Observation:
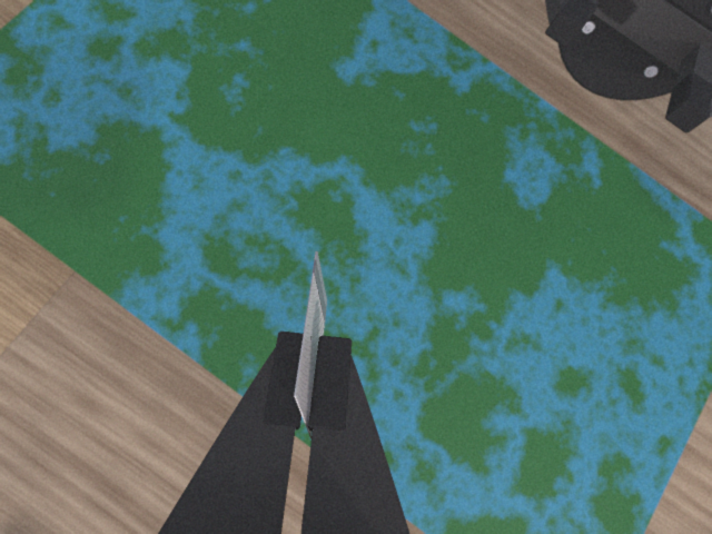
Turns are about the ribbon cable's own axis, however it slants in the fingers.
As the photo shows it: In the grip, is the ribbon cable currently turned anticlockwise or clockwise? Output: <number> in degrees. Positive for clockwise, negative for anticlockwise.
-13
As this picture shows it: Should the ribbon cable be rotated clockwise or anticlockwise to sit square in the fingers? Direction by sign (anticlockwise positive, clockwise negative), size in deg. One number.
-13
